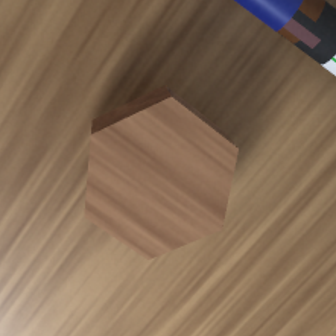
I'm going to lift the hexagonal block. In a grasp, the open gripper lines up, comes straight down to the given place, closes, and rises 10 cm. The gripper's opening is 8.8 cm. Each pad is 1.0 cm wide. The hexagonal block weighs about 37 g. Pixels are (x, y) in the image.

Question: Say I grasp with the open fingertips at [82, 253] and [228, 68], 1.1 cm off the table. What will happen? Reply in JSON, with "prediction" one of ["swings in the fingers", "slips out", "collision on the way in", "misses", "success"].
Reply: {"prediction": "success"}
